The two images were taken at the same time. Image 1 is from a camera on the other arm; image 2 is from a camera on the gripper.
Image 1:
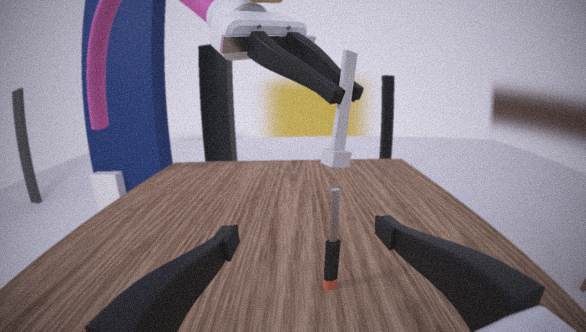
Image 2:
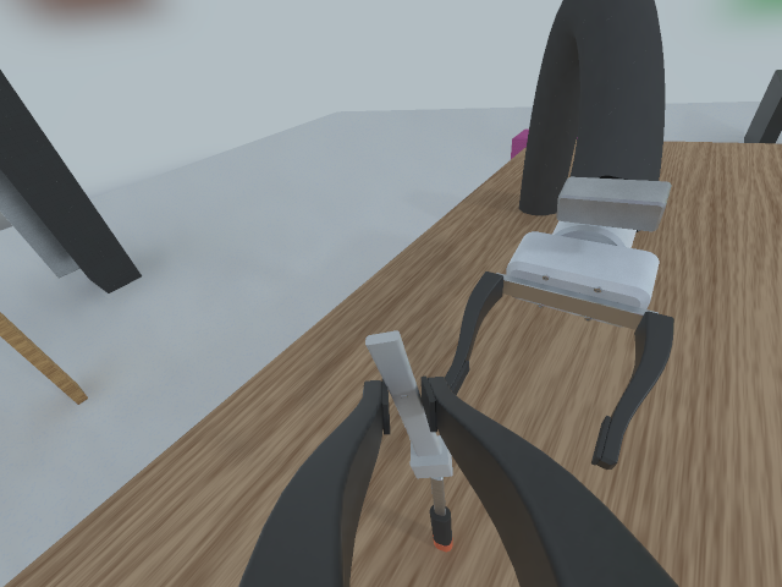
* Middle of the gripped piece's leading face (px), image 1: (334, 165)
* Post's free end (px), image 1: (335, 188)
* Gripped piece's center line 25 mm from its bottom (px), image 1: (340, 132)
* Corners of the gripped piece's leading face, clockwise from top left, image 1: (319, 162), (337, 162), (349, 167), (332, 167)
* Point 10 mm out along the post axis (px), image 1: (336, 176)
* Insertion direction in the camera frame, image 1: [0.02, 0.96, 0.28]
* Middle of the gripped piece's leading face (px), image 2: (433, 462)
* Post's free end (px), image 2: (436, 475)
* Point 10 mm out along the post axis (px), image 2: (435, 466)
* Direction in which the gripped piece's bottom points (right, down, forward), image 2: [0.29, 0.77, 0.56]
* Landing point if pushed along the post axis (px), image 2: (435, 480)
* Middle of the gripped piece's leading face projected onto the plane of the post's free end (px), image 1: (334, 187)
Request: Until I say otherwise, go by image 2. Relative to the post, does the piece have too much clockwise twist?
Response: No.
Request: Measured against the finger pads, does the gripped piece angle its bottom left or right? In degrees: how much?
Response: 14° right
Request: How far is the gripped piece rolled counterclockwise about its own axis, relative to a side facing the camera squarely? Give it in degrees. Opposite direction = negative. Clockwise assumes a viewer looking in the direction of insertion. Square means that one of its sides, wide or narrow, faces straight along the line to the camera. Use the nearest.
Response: -20
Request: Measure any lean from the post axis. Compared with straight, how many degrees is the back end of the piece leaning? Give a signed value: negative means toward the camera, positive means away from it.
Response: +2°
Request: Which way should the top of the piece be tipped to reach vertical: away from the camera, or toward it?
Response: toward
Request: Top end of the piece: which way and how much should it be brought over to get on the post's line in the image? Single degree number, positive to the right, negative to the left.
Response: 9°
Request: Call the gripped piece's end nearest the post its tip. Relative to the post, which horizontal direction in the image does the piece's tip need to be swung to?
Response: Left
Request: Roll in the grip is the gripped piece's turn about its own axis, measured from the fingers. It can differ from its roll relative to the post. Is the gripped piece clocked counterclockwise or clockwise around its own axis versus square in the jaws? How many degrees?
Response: 7° clockwise
